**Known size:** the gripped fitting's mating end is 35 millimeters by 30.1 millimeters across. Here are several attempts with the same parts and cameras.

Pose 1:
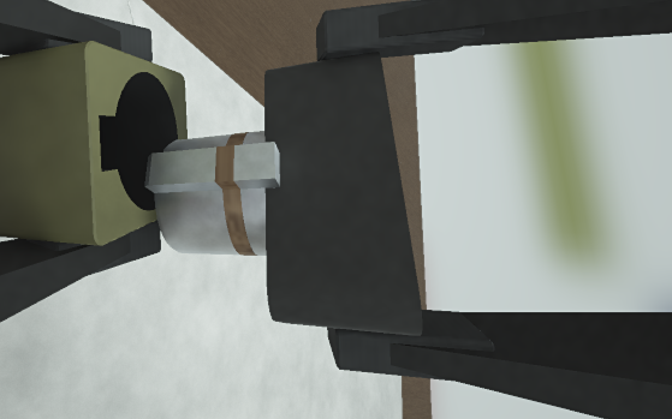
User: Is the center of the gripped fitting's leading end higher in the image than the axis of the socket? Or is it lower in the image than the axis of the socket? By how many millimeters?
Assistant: lower, 14 mm
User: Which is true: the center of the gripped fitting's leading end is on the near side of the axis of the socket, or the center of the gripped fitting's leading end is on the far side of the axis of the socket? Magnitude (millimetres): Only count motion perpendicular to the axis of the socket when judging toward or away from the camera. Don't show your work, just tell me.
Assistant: far side, 14 mm
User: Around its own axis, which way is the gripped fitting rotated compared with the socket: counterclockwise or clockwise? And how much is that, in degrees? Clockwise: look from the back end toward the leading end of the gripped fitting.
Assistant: clockwise, 26 degrees

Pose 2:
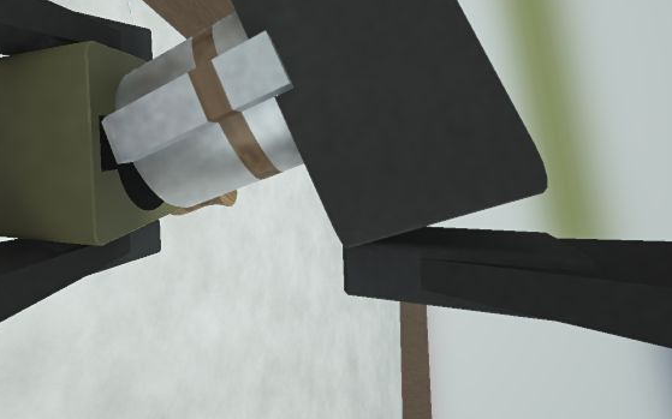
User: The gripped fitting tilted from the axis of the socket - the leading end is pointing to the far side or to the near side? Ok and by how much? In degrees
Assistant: near side, 1 degree
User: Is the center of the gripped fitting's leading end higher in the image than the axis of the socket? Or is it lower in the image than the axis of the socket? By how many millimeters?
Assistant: 0 mm
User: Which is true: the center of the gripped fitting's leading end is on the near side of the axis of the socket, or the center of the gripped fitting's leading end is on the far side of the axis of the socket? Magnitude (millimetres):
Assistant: near side, 10 mm
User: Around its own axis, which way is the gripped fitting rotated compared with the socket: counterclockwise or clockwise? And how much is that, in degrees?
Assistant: 0 degrees

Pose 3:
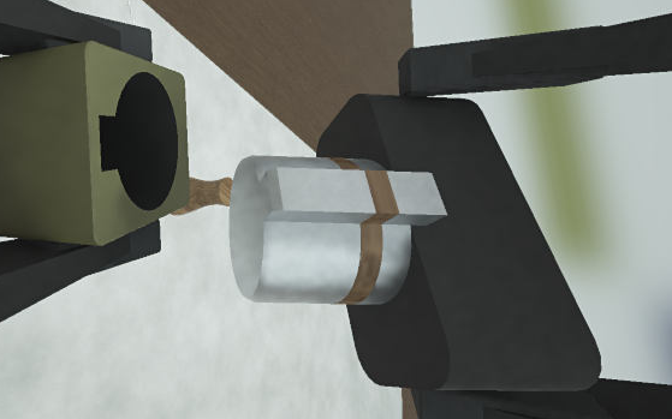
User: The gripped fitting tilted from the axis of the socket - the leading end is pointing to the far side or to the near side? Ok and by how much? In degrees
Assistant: near side, 28 degrees
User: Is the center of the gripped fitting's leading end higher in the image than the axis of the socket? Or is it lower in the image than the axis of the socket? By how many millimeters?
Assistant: lower, 19 mm
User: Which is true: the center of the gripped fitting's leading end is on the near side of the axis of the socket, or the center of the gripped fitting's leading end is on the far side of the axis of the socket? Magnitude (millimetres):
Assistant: 0 mm
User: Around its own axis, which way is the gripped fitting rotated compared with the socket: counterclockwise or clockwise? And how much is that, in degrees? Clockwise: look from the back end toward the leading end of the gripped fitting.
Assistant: clockwise, 32 degrees

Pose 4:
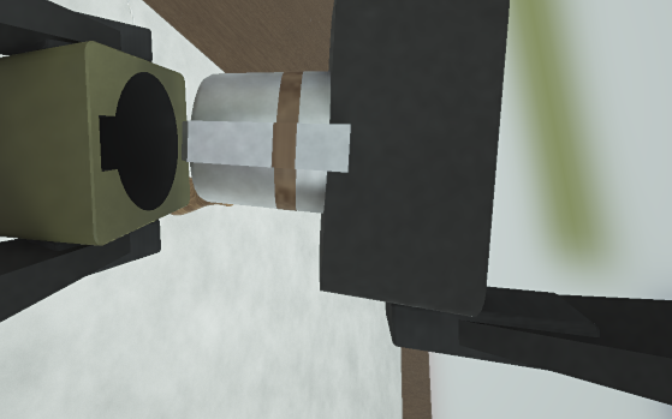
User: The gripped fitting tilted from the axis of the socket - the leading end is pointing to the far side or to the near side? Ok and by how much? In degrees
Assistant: near side, 3 degrees
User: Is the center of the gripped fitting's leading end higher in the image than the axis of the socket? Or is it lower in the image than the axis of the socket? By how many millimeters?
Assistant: 0 mm
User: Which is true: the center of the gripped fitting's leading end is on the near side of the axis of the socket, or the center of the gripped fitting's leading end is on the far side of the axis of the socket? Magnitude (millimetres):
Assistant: far side, 5 mm
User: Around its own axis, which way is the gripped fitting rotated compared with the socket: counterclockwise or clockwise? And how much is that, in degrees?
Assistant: counterclockwise, 1 degree

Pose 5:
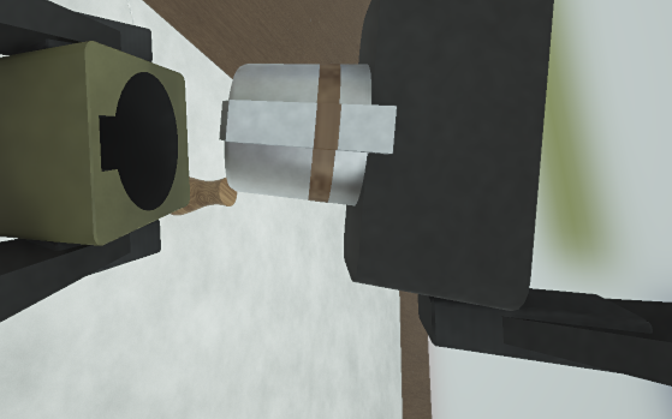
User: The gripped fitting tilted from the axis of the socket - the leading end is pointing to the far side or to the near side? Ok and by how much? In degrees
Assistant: near side, 4 degrees
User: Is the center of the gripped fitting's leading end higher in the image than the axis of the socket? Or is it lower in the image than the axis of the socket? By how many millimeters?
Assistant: higher, 2 mm
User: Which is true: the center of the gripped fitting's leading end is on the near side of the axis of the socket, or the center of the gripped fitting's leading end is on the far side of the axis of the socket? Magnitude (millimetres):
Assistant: far side, 8 mm
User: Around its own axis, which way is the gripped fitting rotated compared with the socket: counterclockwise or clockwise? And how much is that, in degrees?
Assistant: clockwise, 4 degrees

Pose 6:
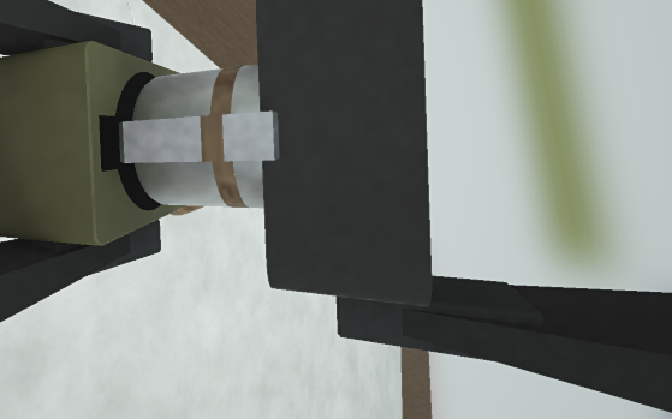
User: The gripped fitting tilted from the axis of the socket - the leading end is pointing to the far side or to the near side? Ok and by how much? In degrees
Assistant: 0 degrees
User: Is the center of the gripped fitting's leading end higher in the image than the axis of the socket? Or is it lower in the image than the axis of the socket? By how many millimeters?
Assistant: 0 mm
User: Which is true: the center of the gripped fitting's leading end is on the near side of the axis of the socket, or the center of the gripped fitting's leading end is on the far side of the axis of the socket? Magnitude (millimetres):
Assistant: 0 mm
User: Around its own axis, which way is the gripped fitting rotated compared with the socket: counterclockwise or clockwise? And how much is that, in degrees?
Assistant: 0 degrees

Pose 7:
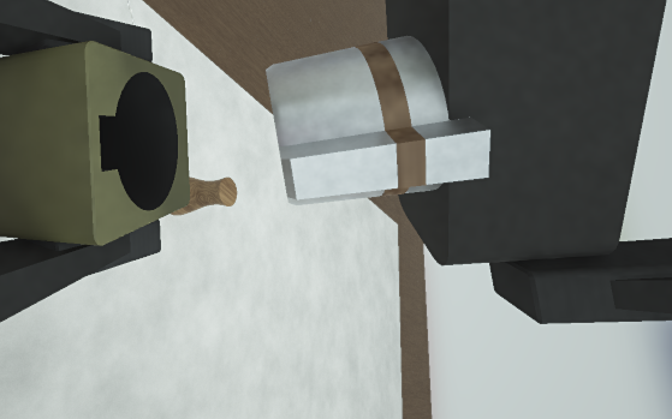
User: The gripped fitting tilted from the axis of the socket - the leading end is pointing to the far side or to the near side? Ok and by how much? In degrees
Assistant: near side, 8 degrees
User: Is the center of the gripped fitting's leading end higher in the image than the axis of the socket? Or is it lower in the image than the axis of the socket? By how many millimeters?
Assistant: 0 mm
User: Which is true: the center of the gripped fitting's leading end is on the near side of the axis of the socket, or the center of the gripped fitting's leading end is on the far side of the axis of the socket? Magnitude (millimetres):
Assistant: far side, 2 mm
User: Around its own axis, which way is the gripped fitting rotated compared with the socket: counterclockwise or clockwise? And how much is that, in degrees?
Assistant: counterclockwise, 23 degrees

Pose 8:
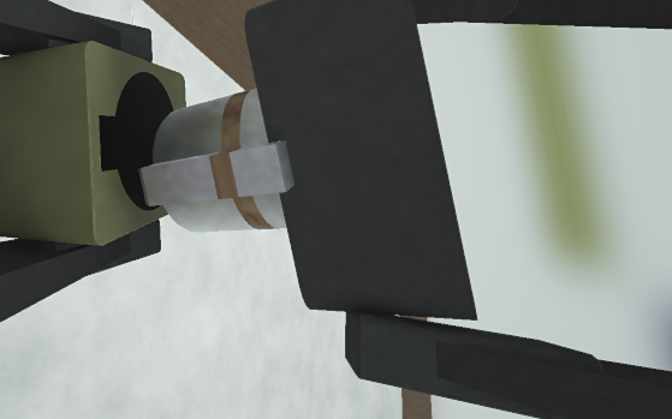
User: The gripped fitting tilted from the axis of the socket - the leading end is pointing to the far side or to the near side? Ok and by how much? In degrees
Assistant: far side, 10 degrees
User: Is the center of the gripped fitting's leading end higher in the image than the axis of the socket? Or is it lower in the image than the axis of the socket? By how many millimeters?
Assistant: lower, 7 mm
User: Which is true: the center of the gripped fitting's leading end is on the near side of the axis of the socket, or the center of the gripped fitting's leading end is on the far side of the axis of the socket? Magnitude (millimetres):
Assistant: far side, 5 mm
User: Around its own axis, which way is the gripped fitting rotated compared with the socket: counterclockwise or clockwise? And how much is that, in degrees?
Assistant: counterclockwise, 5 degrees
